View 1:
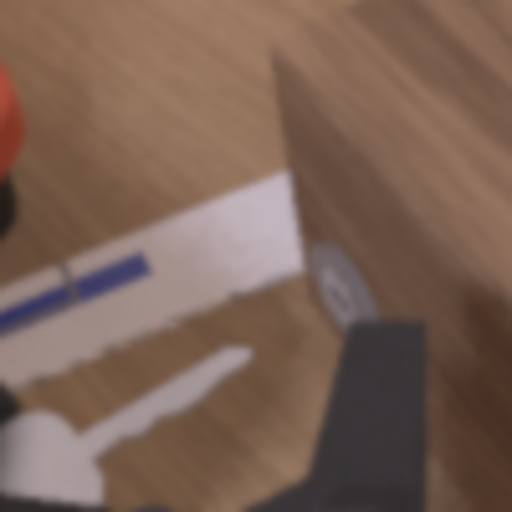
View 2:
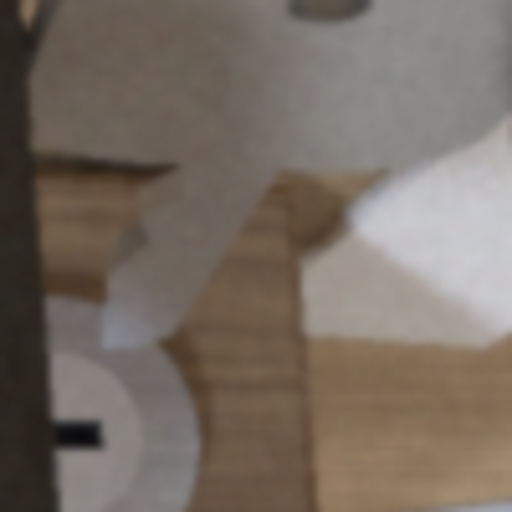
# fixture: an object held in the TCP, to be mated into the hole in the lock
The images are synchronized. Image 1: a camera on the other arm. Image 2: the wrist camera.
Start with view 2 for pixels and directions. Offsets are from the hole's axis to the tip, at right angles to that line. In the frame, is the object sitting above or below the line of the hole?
Above
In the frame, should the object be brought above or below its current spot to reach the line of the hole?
Below
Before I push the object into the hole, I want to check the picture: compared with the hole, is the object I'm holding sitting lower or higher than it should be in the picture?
higher
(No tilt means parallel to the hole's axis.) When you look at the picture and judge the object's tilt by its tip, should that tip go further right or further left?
The tip should go further left.
